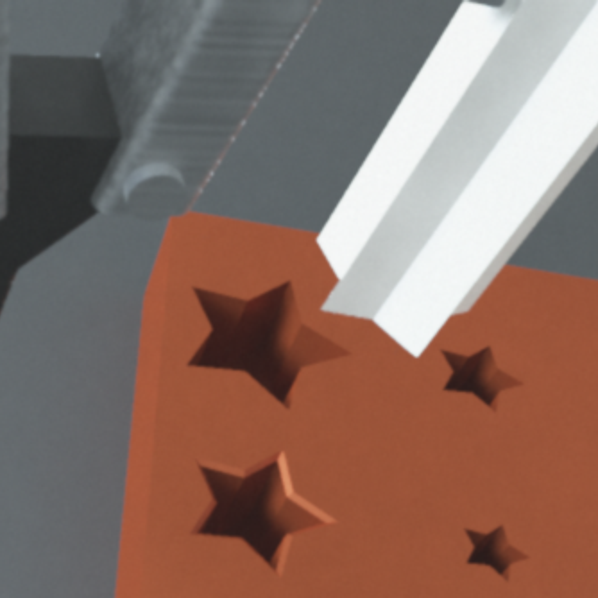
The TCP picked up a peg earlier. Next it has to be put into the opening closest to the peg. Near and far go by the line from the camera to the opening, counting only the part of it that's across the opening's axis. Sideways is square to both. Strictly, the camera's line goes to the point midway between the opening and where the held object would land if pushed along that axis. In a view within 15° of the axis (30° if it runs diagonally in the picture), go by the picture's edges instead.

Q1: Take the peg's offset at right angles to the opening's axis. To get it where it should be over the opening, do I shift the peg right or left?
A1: left

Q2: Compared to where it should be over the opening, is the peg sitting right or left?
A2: right

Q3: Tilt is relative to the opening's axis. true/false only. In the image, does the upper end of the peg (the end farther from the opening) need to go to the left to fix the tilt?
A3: true

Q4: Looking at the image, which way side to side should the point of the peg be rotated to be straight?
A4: Right

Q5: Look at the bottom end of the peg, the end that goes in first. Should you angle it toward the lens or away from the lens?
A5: away

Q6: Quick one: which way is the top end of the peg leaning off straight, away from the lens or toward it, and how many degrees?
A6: Away from the lens, 5°
